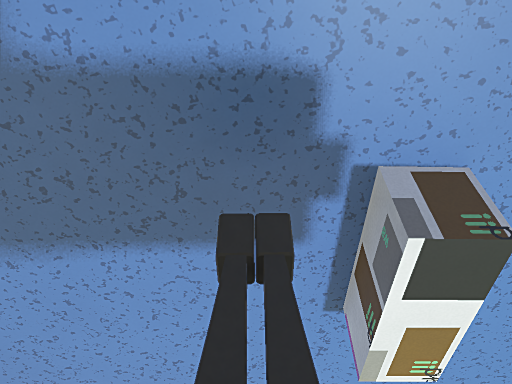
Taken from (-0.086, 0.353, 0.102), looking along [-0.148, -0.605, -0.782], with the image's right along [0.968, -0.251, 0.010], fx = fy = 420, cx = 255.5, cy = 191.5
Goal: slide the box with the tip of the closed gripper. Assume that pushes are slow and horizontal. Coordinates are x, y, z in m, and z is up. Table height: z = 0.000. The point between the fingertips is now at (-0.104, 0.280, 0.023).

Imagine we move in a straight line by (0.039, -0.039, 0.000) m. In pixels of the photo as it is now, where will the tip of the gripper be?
(413, 294)

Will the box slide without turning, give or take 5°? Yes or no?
No

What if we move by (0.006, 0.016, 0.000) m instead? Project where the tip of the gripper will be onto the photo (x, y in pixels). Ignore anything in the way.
(263, 174)
